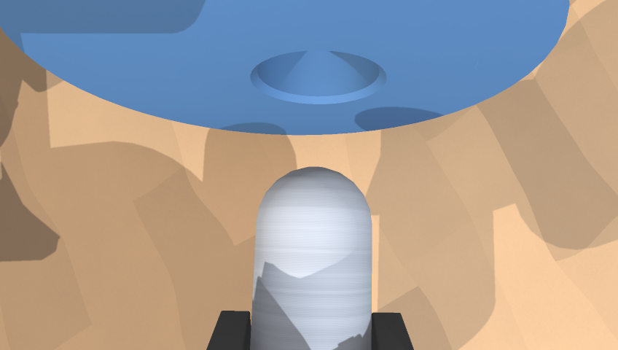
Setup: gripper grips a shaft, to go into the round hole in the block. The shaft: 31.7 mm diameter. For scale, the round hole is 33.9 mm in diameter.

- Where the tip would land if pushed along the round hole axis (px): (316, 88)
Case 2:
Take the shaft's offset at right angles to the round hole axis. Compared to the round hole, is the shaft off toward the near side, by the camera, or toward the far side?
Toward the far side, 5 mm.
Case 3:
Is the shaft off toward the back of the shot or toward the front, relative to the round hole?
Toward the back
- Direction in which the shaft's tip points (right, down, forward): [0.03, -0.99, 0.16]
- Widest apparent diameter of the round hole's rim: 122 px
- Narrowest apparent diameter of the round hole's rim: 48 px
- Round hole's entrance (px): (318, 81)
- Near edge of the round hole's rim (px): (318, 54)
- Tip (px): (315, 168)
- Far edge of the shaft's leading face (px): (315, 170)
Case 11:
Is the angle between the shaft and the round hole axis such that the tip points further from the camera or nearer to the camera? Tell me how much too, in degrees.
1.1 deg nearer
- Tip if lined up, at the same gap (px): (317, 165)
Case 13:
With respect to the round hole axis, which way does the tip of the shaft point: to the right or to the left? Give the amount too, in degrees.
0.9 deg right
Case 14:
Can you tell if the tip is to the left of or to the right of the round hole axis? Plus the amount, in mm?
0 mm
